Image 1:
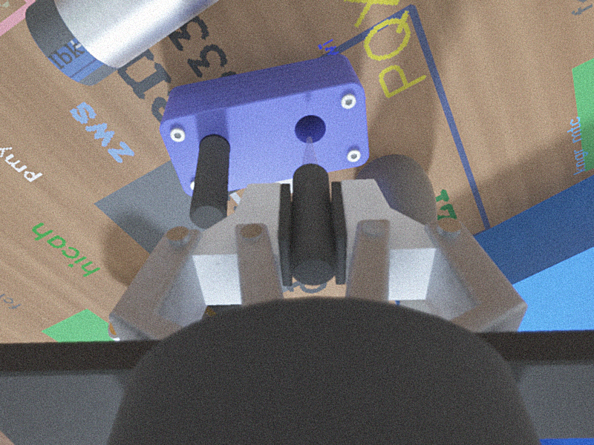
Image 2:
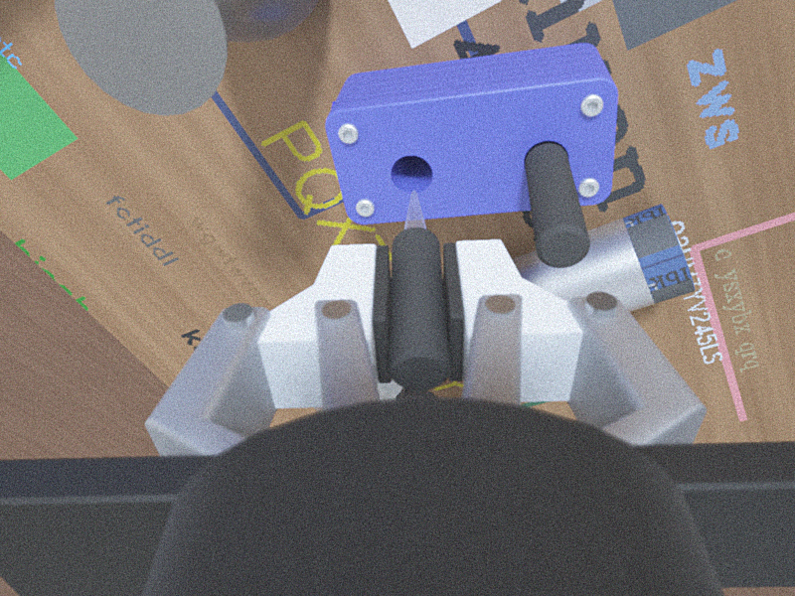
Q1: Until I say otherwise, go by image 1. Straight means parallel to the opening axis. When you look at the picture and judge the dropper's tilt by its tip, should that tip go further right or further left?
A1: The tip should go further left.
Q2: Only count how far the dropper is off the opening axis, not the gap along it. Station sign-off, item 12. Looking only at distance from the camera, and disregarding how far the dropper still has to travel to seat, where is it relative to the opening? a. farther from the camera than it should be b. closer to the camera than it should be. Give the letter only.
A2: b
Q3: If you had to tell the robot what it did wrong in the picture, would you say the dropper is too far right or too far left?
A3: I'd say it's too far left.
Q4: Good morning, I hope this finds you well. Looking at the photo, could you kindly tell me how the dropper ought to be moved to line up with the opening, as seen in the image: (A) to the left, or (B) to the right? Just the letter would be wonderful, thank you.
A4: B
